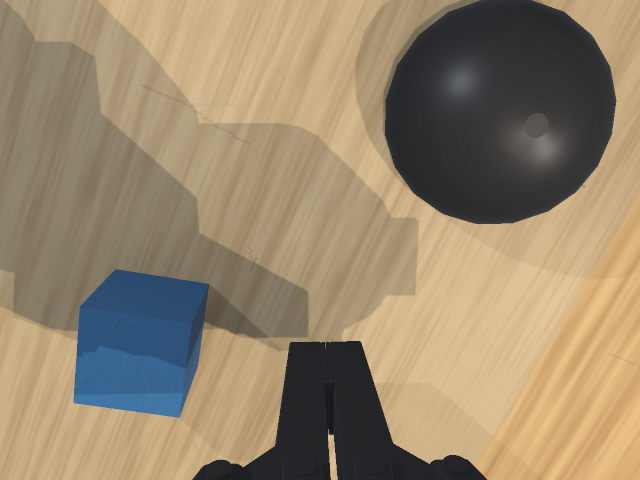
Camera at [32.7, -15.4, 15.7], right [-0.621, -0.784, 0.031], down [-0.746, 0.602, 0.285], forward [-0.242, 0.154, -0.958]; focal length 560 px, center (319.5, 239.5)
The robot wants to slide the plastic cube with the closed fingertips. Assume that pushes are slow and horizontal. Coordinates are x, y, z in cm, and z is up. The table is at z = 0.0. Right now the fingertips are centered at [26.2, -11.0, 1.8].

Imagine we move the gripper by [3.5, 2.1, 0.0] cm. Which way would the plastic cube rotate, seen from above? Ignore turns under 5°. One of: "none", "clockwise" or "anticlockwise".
anticlockwise

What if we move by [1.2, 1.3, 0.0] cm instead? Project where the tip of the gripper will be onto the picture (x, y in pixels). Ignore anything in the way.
[261, 363]

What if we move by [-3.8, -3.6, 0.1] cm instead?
[508, 387]

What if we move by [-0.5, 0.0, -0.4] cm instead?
[335, 371]

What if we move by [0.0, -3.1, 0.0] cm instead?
[415, 300]
